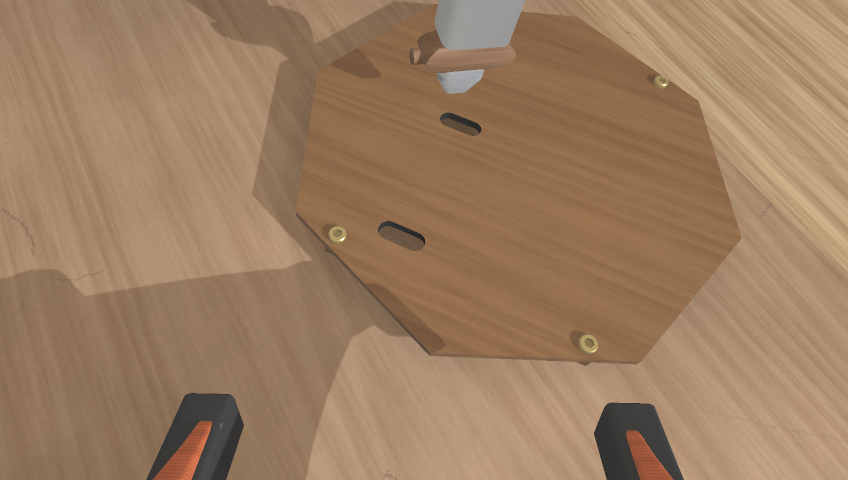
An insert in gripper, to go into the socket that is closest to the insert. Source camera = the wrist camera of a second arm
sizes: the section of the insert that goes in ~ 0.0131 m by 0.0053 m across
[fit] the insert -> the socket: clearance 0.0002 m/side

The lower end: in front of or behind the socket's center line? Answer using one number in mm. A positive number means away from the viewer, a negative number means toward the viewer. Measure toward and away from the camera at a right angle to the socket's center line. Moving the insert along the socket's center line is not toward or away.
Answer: -1.4
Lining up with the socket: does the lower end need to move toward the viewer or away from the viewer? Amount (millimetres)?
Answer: away, 1.4 mm
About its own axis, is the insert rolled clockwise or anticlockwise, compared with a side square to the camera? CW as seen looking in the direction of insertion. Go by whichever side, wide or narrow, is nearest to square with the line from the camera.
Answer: anticlockwise
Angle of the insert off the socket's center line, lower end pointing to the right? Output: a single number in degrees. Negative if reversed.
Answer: -4
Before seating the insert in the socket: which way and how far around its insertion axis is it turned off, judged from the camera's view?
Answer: counterclockwise 39°
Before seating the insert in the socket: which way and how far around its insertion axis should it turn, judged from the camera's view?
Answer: clockwise 39°
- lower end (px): [455, 89]
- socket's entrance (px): [460, 124]
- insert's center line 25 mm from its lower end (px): [477, 15]
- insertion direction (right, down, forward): [-0.09, 0.47, 0.88]
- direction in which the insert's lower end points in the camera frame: [-0.15, 0.46, 0.88]
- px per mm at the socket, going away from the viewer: 2.4
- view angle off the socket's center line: 42°
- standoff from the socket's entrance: 15.2 mm
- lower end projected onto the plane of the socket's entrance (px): [448, 124]
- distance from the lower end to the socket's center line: 3.9 mm
